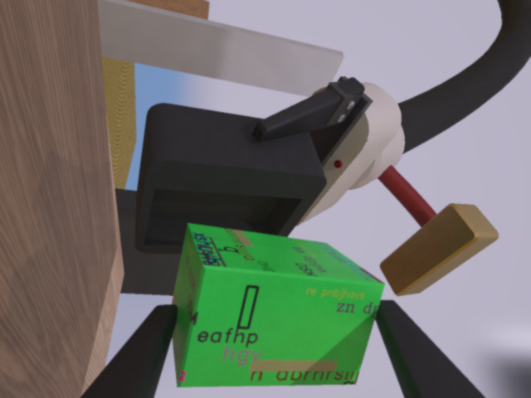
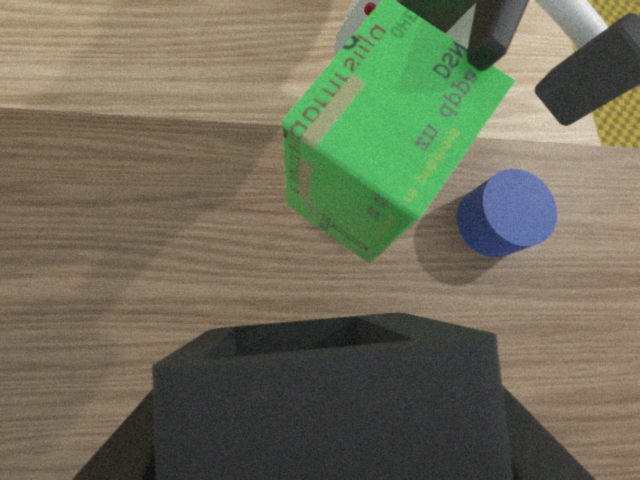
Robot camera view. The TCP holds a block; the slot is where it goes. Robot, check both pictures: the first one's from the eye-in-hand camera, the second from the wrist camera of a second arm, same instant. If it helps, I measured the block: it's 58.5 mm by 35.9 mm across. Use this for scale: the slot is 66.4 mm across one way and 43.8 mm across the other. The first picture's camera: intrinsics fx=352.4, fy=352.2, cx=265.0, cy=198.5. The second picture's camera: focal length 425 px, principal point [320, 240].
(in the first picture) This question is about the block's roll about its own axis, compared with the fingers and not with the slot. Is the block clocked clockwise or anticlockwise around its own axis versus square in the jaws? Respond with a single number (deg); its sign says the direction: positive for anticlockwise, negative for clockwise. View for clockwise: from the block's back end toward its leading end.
-15

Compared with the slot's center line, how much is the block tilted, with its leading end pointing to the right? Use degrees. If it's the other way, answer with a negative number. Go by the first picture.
-10

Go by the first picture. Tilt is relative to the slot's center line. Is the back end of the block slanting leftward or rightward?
It slants rightward.

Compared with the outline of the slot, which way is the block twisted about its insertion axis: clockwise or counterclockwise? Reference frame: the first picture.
It's twisted clockwise.

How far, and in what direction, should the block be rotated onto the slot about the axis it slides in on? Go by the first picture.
4 degrees counterclockwise

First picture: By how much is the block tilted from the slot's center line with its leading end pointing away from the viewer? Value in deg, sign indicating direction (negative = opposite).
40

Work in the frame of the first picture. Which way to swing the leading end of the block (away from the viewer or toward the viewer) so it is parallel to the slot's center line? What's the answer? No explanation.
toward

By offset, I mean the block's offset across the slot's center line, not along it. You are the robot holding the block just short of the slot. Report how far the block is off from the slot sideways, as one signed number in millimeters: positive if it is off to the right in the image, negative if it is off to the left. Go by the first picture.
+9 mm

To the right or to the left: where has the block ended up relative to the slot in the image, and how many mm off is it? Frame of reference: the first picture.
To the right, 9 mm

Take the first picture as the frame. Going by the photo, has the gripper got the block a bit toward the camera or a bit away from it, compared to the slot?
A bit toward the camera, 9 mm.
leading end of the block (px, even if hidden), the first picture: [251, 275]
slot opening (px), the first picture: [221, 222]
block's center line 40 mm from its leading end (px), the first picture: [287, 330]
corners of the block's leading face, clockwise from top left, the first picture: [189, 224], [323, 243], [304, 318], [171, 310]
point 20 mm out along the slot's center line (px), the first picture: [227, 260]
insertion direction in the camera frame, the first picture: [-0.19, -0.80, 0.57]
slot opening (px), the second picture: [301, 331]
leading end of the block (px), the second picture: [335, 210]
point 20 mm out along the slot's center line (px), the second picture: [296, 260]
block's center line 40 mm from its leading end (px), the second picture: [412, 106]
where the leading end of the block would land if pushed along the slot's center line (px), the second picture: [344, 330]
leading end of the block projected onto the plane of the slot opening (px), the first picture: [239, 208]
